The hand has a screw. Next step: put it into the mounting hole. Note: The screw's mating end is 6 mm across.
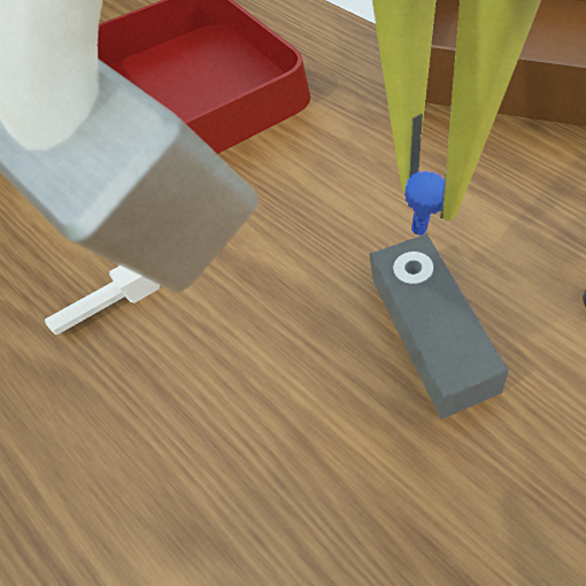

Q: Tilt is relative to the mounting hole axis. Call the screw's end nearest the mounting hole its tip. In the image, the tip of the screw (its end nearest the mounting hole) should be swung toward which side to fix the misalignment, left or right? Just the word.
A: right
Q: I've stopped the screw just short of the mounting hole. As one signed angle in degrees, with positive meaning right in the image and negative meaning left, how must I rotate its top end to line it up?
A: -8°
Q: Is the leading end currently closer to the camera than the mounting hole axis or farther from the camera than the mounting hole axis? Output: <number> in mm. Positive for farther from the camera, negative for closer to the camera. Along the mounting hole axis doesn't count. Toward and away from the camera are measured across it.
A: -2.4
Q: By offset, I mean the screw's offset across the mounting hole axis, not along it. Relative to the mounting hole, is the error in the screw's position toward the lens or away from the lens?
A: Toward the lens
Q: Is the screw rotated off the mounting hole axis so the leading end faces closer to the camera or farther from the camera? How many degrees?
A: farther, 7°
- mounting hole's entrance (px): [413, 267]
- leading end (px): [419, 229]
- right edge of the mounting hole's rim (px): [422, 266]
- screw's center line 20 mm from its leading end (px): [426, 194]
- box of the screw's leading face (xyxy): [411, 222, 426, 235]
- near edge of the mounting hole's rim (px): [413, 274]
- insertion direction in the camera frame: [0.01, 0.54, 0.84]
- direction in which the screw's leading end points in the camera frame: [-0.13, 0.43, 0.89]
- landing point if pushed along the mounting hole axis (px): [420, 271]
